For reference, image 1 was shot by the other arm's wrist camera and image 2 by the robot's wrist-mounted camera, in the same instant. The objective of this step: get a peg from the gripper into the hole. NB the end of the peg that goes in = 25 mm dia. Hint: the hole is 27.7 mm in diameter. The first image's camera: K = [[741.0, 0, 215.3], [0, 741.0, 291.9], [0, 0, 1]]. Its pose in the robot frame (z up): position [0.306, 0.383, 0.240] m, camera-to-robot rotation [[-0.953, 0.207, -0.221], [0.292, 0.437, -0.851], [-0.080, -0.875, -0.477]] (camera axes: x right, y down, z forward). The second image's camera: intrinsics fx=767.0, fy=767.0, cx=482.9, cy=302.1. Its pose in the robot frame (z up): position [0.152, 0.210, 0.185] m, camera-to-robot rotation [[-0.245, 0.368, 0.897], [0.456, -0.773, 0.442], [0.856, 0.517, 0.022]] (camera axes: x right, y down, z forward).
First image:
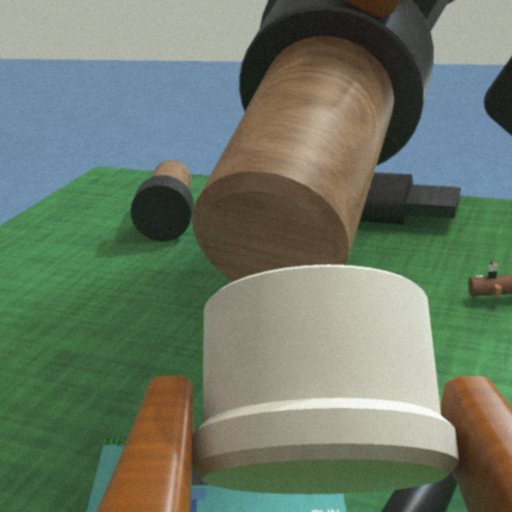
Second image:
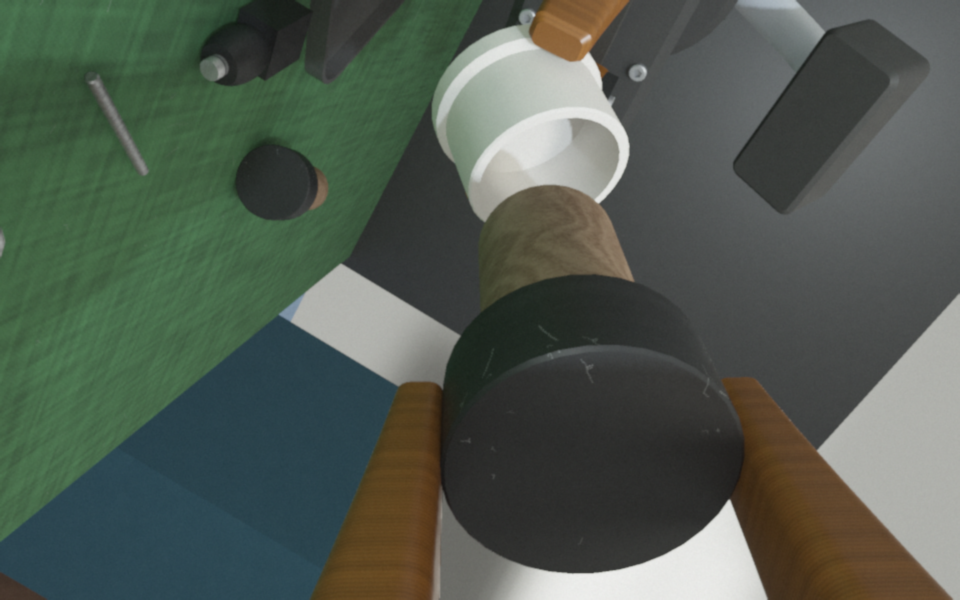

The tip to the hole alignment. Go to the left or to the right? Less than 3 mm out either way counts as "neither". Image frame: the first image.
right

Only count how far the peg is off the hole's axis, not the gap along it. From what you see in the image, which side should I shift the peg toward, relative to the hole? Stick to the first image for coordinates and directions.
The right

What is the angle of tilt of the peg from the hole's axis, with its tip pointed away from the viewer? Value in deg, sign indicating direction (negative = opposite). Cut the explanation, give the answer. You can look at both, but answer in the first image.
-23

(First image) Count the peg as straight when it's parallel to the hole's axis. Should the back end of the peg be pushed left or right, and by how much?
Left, 16°

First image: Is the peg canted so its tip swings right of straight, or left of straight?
Left

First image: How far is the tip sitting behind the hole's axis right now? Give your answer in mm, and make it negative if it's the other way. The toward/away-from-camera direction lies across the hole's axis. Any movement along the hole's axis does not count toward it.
1.6

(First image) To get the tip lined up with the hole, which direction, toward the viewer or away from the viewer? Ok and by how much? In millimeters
1.6 mm toward
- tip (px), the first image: [264, 246]
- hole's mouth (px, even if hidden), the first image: [313, 308]
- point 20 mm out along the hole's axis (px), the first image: [307, 187]
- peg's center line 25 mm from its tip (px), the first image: [303, 154]
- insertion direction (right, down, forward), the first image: [0.00, 0.93, -0.38]
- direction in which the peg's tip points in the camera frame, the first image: [-0.32, 0.69, -0.65]
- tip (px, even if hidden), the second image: [545, 243]
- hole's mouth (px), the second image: [550, 176]
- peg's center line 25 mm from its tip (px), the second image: [560, 314]
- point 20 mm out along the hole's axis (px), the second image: [587, 256]
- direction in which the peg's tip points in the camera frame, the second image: [-0.02, -0.51, 0.86]
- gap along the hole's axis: 11.0 mm
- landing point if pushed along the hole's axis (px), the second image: [527, 201]
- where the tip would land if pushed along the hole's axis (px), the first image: [266, 314]
